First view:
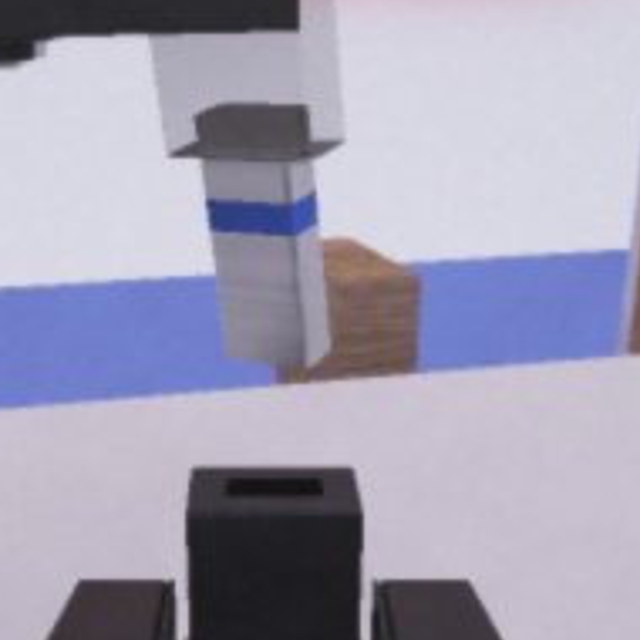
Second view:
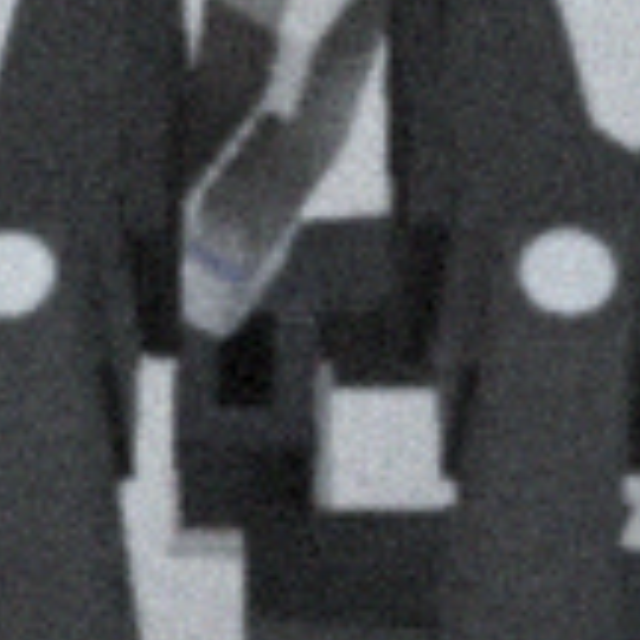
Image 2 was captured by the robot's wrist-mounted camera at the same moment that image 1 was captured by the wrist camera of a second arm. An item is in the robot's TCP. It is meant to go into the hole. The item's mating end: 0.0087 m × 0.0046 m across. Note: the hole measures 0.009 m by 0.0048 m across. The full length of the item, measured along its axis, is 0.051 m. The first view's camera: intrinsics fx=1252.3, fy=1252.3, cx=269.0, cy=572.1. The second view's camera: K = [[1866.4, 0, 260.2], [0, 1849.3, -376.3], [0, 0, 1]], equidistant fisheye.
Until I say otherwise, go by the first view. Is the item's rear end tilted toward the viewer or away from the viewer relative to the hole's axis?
toward

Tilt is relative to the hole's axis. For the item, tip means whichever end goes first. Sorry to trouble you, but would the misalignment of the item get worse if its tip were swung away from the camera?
Yes

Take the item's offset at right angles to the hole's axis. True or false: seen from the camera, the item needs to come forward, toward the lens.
True

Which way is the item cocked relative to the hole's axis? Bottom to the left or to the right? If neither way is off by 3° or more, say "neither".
right

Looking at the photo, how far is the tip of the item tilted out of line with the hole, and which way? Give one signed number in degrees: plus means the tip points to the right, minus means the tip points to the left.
6°

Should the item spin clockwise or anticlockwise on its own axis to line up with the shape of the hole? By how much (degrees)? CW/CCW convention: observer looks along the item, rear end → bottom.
32° anticlockwise

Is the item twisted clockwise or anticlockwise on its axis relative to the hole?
clockwise
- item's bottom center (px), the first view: (278, 354)
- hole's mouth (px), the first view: (273, 487)
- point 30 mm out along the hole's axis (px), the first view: (274, 147)
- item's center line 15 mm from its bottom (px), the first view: (259, 185)
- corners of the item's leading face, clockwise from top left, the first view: (226, 358), (251, 340), (331, 350), (307, 369)
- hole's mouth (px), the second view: (245, 359)
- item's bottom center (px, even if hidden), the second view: (231, 285)
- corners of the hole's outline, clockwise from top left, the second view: (216, 311), (275, 311), (275, 408), (214, 408)
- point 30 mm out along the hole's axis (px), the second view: (237, 170)
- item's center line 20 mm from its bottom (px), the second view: (259, 177)
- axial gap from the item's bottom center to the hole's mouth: 12.4 mm
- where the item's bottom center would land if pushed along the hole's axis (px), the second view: (234, 354)
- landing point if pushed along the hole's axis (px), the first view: (278, 483)
